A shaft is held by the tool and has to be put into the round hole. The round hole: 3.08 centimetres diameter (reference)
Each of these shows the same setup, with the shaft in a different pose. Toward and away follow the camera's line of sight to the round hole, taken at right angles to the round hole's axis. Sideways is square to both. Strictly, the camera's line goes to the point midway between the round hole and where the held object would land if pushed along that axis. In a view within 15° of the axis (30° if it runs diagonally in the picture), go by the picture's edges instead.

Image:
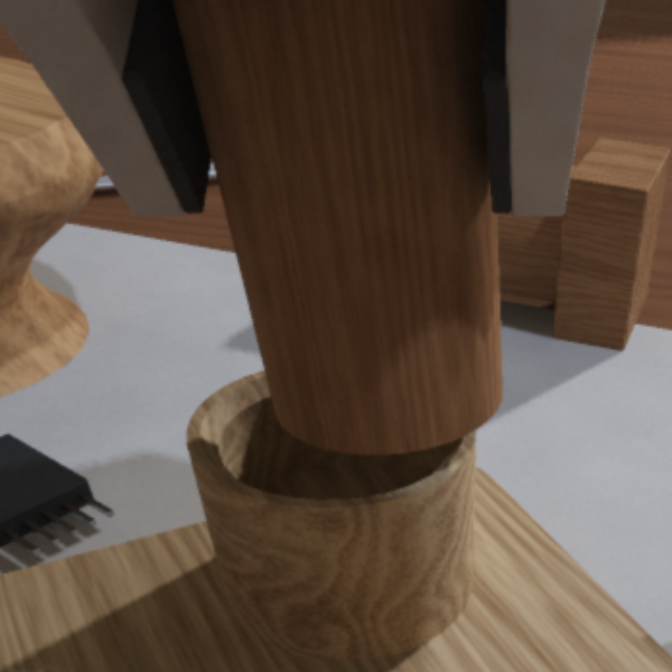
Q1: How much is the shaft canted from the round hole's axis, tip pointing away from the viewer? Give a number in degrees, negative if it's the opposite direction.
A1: -1
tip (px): (389, 394)
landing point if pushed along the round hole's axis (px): (391, 426)

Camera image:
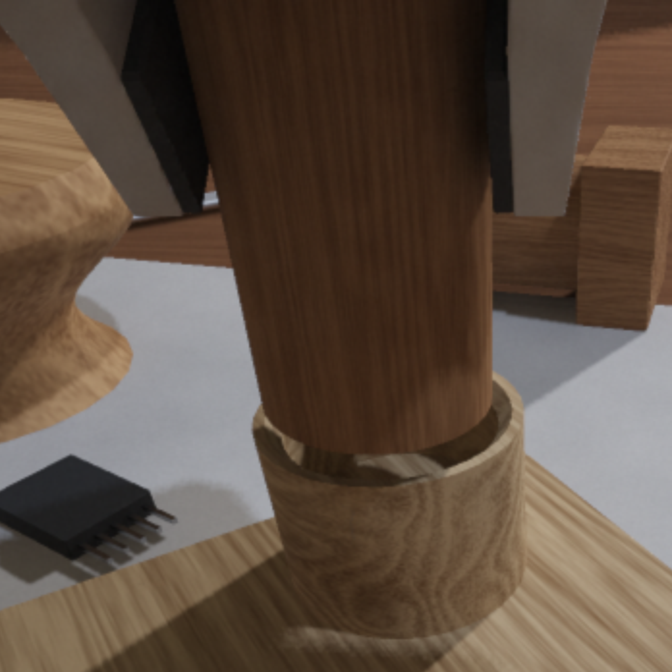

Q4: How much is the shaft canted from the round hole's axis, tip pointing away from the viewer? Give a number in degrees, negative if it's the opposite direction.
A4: 1
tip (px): (378, 394)
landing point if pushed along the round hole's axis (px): (384, 432)

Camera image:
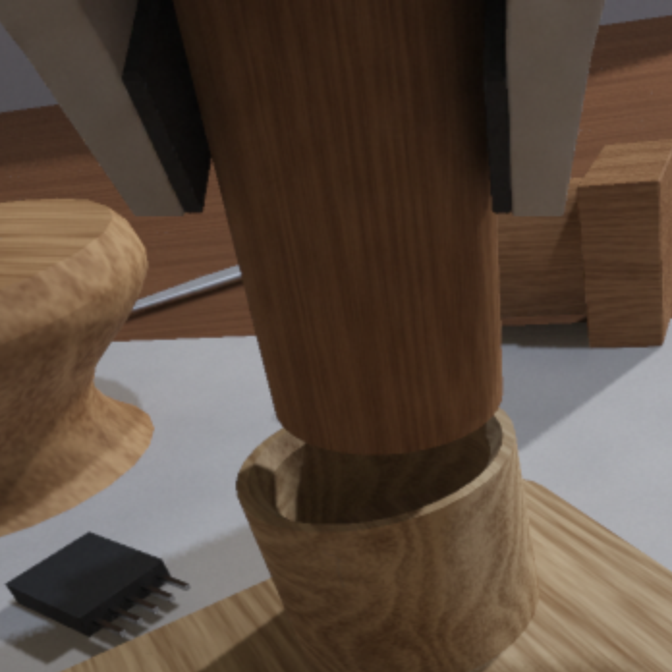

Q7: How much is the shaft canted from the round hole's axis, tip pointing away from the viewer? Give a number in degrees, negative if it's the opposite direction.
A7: 4
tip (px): (389, 394)
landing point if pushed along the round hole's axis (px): (400, 438)

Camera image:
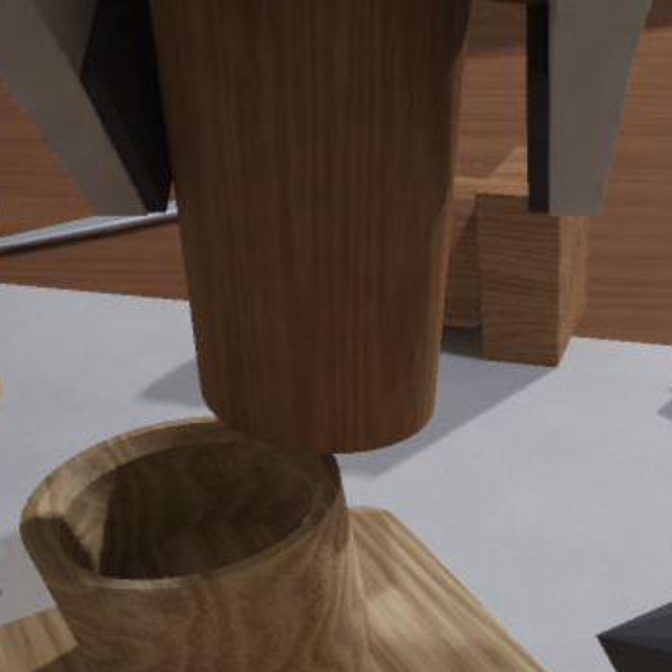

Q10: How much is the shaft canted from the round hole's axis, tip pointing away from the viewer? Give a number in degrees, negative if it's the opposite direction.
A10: 5
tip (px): (321, 389)
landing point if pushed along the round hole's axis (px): (328, 427)

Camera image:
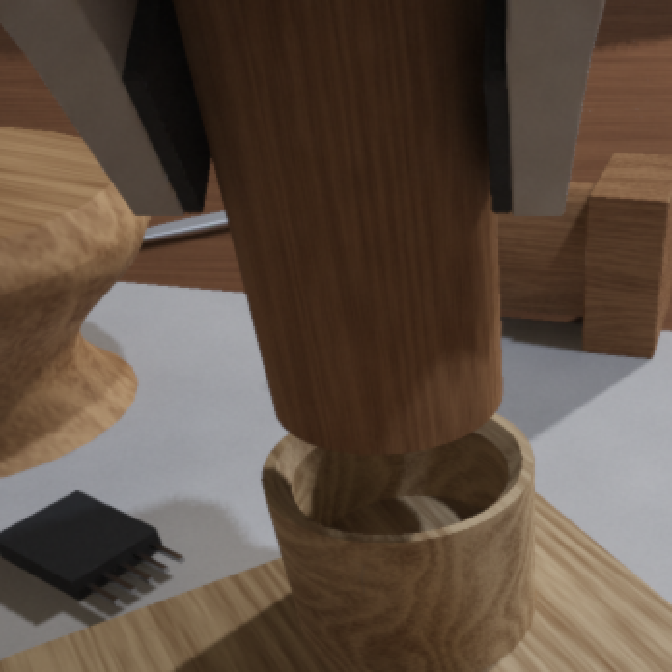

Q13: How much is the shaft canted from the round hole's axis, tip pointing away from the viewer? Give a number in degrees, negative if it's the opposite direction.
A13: 0
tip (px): (389, 394)
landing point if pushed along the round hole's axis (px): (399, 462)

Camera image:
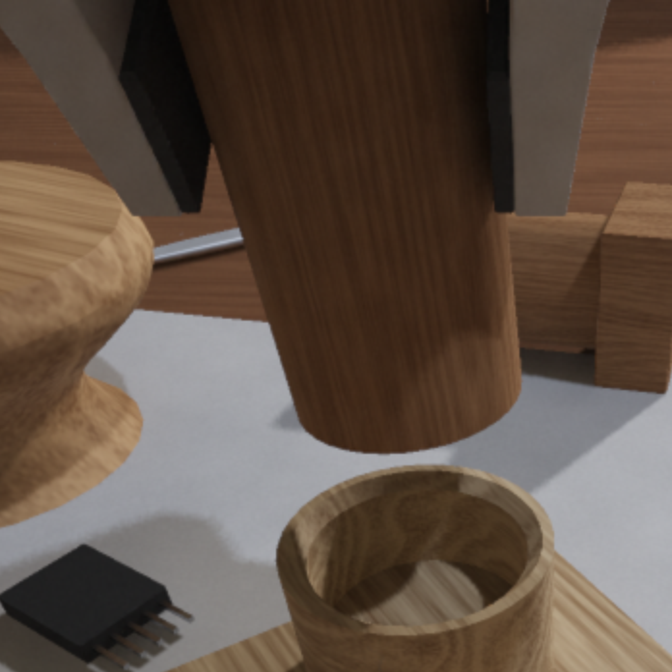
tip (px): (409, 391)
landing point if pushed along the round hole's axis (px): (422, 493)

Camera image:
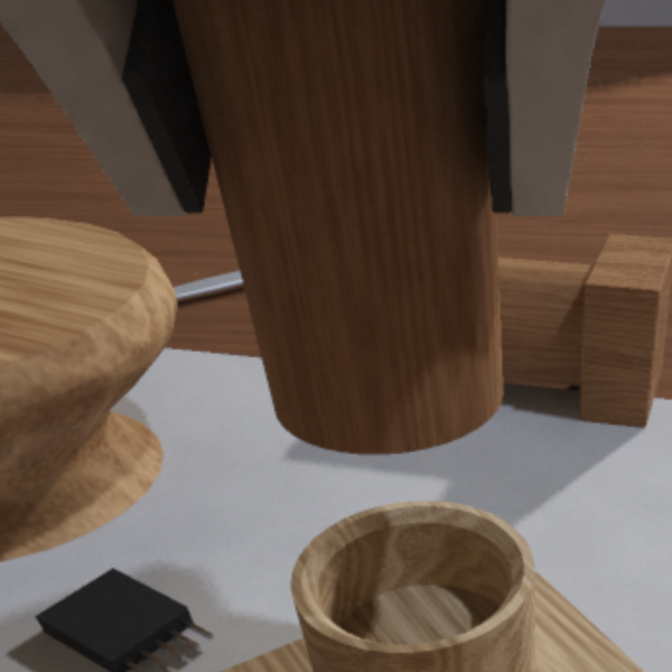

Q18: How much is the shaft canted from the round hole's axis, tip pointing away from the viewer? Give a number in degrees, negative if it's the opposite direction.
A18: 0
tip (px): (389, 394)
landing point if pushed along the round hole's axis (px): (413, 569)
